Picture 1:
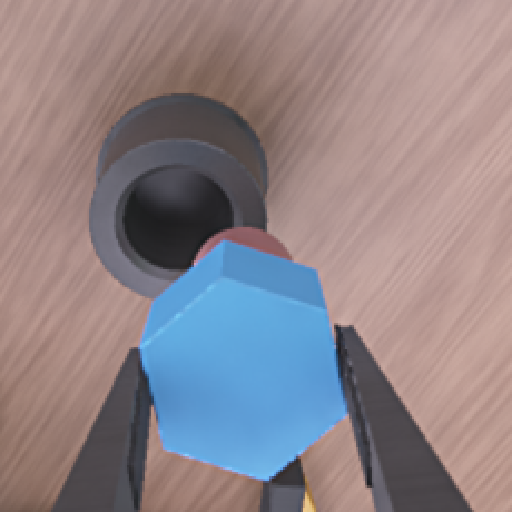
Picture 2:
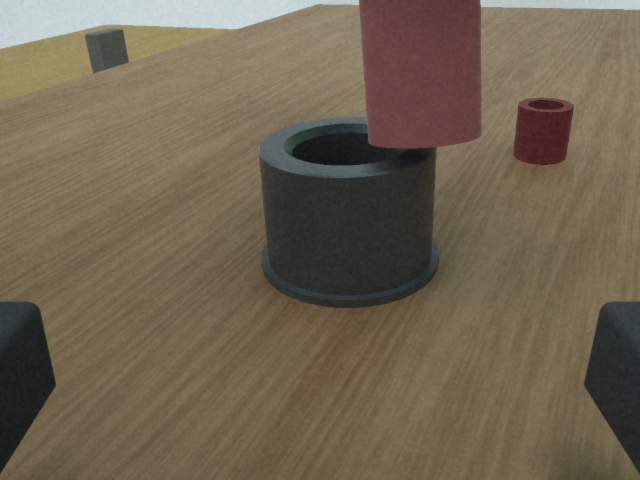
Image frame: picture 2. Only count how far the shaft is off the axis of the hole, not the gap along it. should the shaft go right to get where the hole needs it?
no
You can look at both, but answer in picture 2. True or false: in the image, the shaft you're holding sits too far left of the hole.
False
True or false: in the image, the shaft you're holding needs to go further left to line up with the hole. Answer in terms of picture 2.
True
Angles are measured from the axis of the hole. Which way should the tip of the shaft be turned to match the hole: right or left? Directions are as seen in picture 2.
Left
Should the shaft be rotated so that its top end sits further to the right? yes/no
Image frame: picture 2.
yes
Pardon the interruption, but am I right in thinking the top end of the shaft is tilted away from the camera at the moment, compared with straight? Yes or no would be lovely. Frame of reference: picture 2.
Yes
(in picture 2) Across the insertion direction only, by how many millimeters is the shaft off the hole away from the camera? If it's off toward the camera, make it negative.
-9.1 mm
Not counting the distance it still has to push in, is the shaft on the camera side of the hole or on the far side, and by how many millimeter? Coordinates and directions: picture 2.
On the camera side, 9.1 mm.
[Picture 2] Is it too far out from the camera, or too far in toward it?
Too far in toward the camera, 9.1 mm.
